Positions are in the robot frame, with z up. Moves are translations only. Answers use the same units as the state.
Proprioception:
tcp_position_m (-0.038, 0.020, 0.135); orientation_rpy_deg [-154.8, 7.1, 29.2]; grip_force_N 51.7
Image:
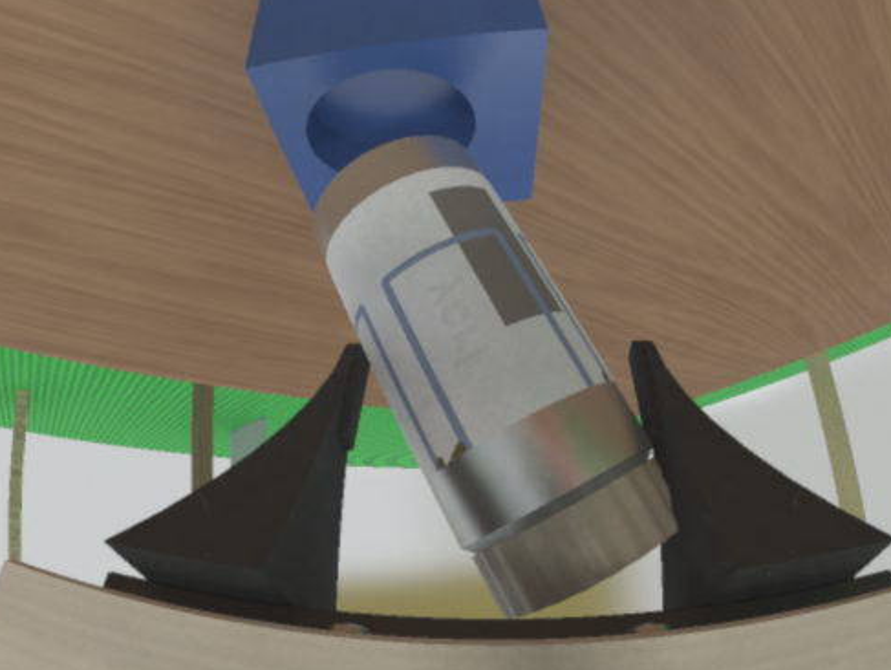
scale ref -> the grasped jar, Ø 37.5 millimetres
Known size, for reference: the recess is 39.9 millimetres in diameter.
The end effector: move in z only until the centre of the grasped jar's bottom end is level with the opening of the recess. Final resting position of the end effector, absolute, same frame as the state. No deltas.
(-0.038, 0.020, 0.117)
